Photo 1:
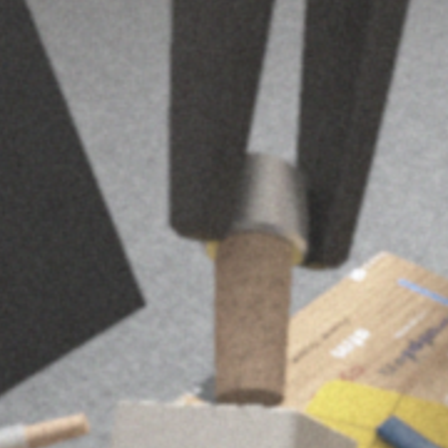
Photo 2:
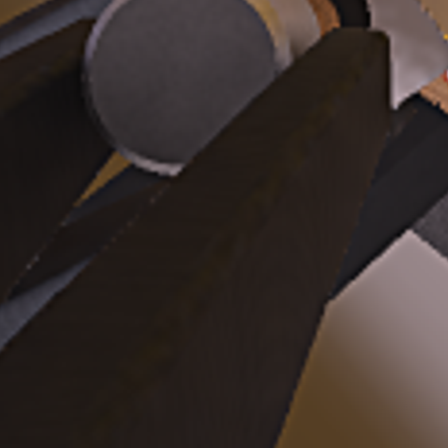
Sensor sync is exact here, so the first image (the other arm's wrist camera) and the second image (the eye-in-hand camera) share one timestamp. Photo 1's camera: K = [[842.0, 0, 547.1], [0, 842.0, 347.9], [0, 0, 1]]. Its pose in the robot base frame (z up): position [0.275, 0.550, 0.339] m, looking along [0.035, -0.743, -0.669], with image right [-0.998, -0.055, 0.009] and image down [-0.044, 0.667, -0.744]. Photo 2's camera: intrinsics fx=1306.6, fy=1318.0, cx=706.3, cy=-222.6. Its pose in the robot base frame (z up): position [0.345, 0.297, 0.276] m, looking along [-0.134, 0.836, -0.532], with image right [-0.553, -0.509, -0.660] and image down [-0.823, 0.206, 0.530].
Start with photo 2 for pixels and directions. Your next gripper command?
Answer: Swing the held plug's rear end 3° left and 14° down in the image, pivoting on its tip. Move the held plug 1.6 mm right. Then guide it straight in.
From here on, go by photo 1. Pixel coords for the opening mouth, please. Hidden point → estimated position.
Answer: (255,429)
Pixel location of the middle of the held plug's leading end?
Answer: (250,400)
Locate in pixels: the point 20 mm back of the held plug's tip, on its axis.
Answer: (253,290)
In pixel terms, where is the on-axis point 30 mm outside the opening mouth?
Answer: (278,252)
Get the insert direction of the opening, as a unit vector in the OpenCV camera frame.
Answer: [-0.05, 0.97, -0.23]
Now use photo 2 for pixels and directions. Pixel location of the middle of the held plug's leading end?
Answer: (293,30)
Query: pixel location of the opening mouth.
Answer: (316,18)
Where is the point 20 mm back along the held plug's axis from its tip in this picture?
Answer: (251,46)
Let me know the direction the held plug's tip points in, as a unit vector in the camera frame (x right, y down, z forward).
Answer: [-0.09, 0.11, 0.99]
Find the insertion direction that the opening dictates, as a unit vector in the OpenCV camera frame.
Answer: [-0.04, -0.13, 0.99]
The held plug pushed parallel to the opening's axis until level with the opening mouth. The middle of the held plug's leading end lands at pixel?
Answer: (303,18)
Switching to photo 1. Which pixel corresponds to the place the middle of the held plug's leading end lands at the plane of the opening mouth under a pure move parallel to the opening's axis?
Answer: (246,427)
